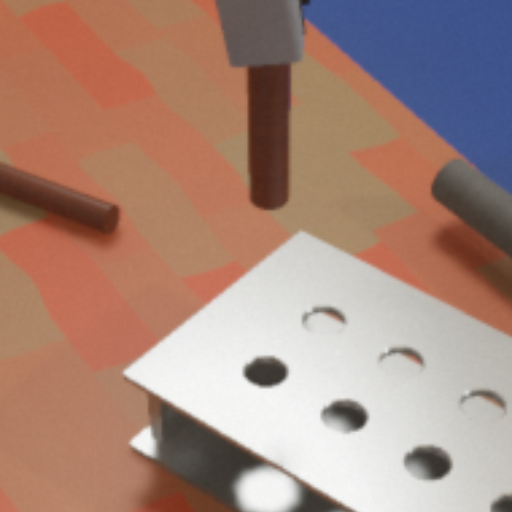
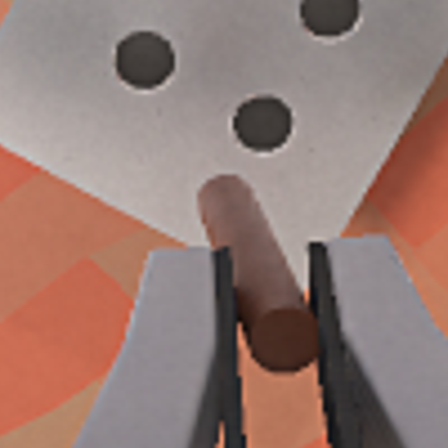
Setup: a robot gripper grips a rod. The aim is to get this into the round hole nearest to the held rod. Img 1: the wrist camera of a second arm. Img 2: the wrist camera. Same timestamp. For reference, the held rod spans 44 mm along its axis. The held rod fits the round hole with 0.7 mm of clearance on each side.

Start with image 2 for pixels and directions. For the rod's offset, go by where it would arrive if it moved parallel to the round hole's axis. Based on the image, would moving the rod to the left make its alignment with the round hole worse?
Yes
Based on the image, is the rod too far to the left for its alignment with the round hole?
Yes
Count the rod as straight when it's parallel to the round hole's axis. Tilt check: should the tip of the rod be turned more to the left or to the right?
right
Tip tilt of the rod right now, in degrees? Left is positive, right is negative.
+5°
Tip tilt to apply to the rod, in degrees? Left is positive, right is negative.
-5°
